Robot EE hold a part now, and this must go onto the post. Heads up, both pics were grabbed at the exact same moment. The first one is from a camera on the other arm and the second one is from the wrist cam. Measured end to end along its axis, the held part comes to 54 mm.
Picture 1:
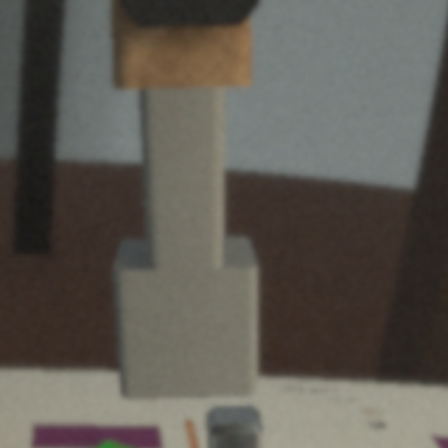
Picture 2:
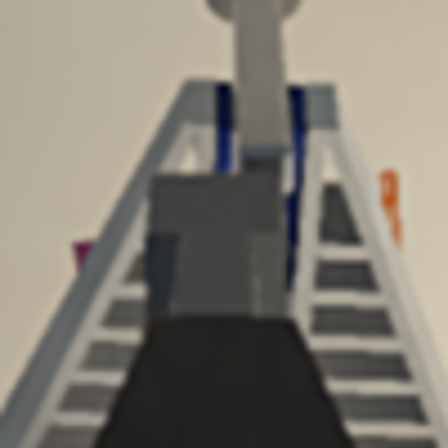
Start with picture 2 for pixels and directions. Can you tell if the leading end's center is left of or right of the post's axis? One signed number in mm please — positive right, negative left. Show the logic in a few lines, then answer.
Leading end at (216, 231), post at (264, 174)
Gap along the axis ≈ 6.3 mm
Pushed straight on, it lands at (216, 199)
Its miss has a component of 47.6 px left
Scale that way ≈ 9.69 px/mm
Offset = 47.6 / 9.69 = 4.9 mm
Answer: -4.9
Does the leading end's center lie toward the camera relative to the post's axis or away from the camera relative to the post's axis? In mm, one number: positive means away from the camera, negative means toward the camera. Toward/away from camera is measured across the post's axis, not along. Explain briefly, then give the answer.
Picture 2: leading end at (216, 231), post at (264, 174)
Picture 1: leading end at (188, 374), post at (234, 414)
Let g be the gap along the axis, d the offset away from picture 2's camera, and s the offset to the right in picture 2
s ≈ -4.9 mm
In picture 2 it looks 5.5 mm out along the axis: 0.49 g + 0.87 d + 0.03 s = 5.5
In picture 1 it looks 4.1 mm out along the axis: 0.89 g - 0.46 d + 0.03 s = 4.1
Solving: g = 6.3 mm, d = 2.9 mm
Answer: 2.9
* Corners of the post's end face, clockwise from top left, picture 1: (214, 406), (252, 405), (255, 422), (215, 423)
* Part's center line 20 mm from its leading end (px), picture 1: (183, 178)
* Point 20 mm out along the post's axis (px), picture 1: (234, 235)
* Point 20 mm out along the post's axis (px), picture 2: (269, 281)
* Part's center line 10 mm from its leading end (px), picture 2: (216, 281)
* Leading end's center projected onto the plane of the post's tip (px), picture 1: (189, 428)
